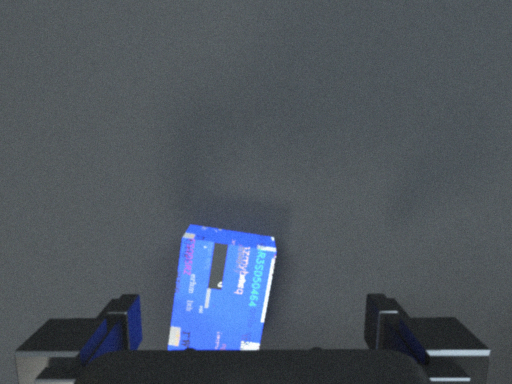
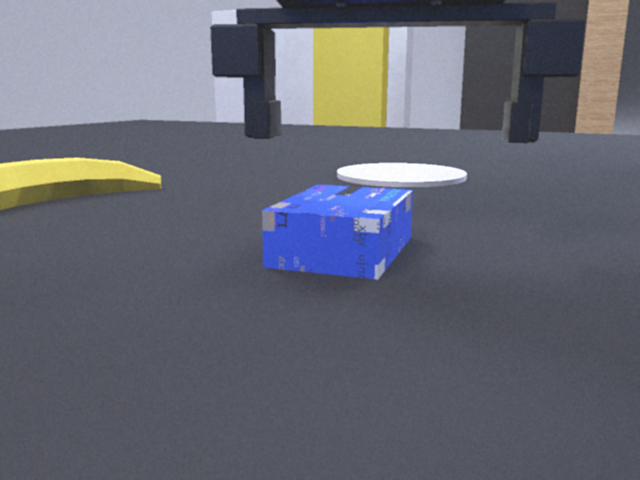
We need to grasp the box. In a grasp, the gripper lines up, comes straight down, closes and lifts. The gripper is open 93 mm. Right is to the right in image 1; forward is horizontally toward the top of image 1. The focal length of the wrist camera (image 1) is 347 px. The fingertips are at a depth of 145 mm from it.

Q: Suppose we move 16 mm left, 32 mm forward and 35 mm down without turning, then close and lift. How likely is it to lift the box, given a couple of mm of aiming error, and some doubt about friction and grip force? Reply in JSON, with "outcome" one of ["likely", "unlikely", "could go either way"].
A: {"outcome": "could go either way"}

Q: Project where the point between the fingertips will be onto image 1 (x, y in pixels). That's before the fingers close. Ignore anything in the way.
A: (221, 221)

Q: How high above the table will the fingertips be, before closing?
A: 11 mm

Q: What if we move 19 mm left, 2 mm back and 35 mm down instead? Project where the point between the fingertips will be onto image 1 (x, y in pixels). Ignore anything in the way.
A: (216, 285)

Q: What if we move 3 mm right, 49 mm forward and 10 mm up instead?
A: (260, 208)
